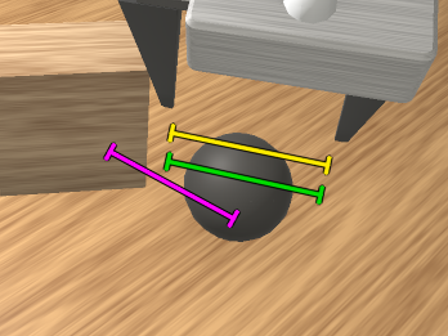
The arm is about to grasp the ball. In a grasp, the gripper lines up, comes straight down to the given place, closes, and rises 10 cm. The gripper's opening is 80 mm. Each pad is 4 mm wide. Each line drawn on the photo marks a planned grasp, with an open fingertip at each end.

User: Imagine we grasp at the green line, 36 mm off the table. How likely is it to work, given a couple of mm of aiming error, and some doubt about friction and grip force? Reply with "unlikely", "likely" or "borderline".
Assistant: likely
